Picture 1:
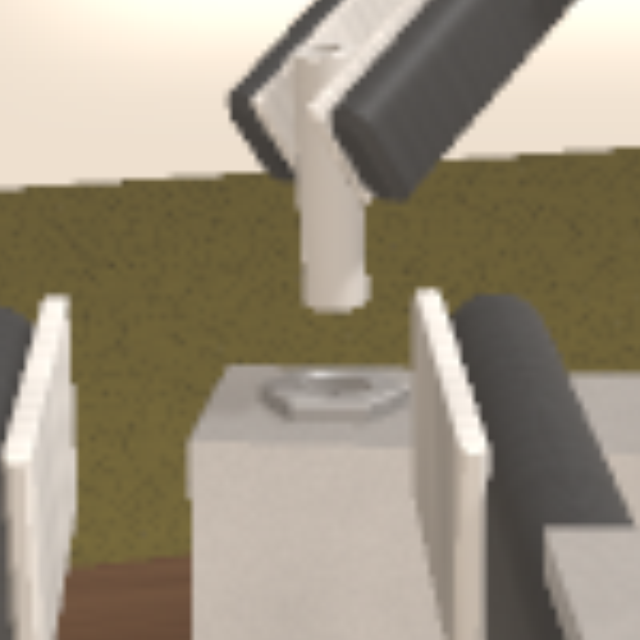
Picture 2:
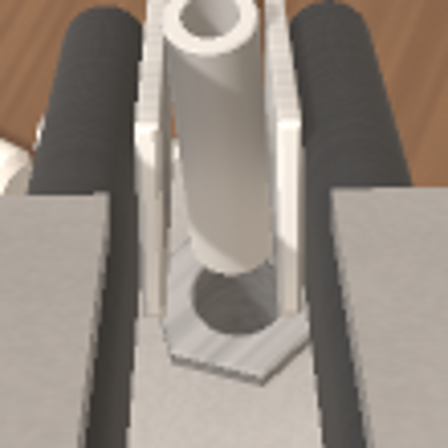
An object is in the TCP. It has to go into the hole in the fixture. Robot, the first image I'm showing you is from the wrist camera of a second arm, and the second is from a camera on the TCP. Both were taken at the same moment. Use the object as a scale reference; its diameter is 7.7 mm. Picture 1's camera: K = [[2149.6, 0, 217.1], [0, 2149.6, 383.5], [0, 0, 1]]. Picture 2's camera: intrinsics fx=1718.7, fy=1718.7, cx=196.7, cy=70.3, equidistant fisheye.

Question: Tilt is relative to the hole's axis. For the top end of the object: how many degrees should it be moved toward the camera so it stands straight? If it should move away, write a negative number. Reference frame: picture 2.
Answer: +6°
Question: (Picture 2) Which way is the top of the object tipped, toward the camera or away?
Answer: away
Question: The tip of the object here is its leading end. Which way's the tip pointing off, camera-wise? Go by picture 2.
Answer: Toward the camera.
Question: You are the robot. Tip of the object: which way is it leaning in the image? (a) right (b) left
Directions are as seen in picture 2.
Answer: a
